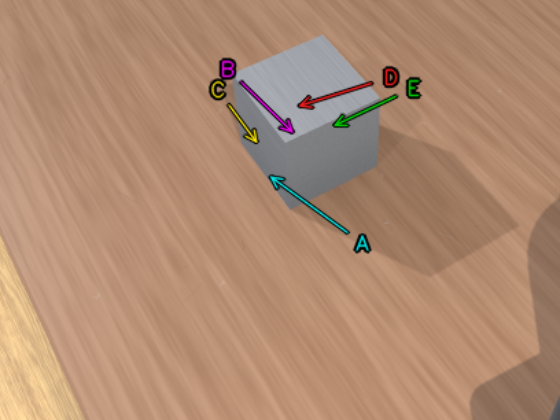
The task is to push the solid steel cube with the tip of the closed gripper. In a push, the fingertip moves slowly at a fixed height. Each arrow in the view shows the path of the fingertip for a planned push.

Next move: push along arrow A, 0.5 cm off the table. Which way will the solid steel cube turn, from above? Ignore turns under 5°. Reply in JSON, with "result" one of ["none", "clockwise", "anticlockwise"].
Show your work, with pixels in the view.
The push goes from (347, 232) to (271, 177).
In the view, it goes mostly left.
The center of mass is at (306, 121). Projected to the push's height, it's at (307, 148).
The push's line passes below the center of mass.
Pushing left, below the center of mass, turns it clockwise.
Answer: {"result": "clockwise"}
